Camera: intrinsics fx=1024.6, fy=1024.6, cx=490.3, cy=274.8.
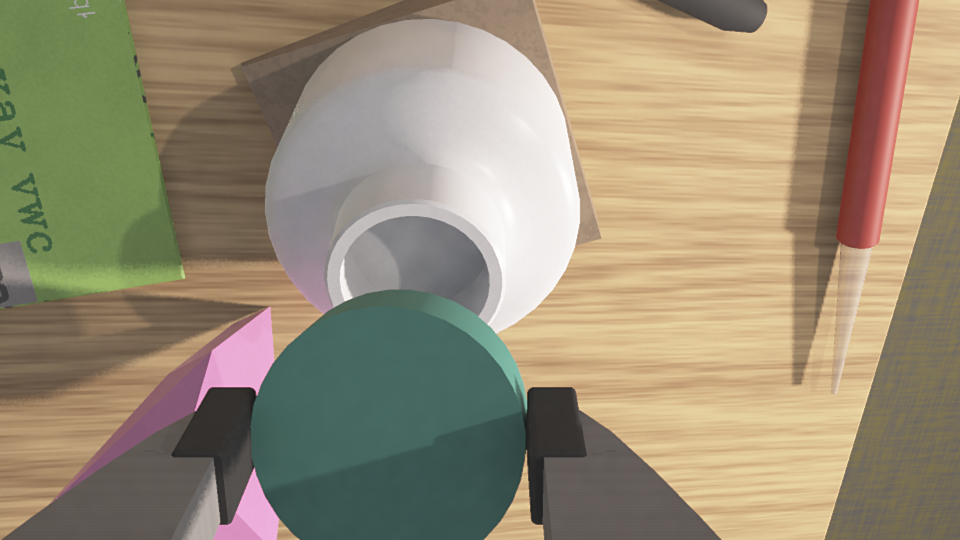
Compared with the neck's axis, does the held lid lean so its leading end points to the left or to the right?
right
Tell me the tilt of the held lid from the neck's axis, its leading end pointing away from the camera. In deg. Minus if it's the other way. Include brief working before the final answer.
If it were straight, the held lid would be seen about 38° from end-on
It's seen about 18° from end-on
Its back end leans 38 - 18 = 20° nearer to the camera, so its leading end points further from the camera
So: +20
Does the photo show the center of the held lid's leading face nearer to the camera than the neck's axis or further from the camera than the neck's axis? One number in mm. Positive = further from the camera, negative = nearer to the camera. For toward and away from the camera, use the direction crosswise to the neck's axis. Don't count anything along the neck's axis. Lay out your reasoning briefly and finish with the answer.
Leading end at [401, 413], neck at [415, 282]
Gap along the axis ≈ 38.1 mm
Pushed straight on, it lands at [416, 282]
Its miss has a component of 0.8 px nearer to the camera
Scale that way ≈ 4.8 px/mm
Offset = 0.8 / 4.8 = 0.2 mm
So: -0.2
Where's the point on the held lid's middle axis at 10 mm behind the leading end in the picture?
[391, 433]
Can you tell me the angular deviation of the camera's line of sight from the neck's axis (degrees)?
31
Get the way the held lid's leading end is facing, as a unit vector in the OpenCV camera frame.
[0.05, -0.15, 0.99]
